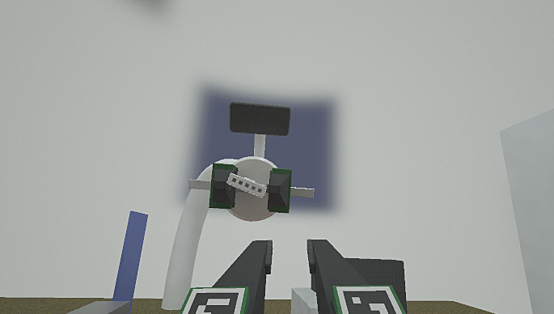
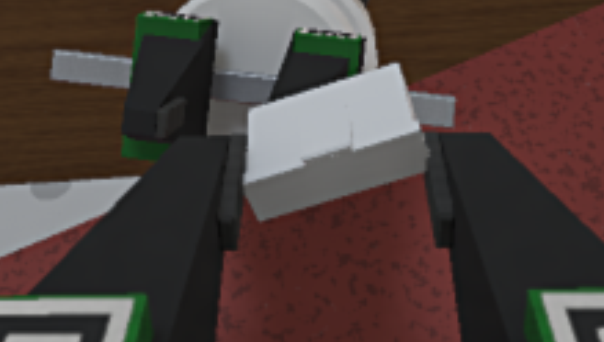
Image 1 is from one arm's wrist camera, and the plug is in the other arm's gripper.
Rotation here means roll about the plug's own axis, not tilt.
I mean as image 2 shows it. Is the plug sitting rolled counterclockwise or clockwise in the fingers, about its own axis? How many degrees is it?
counterclockwise, 17.8°
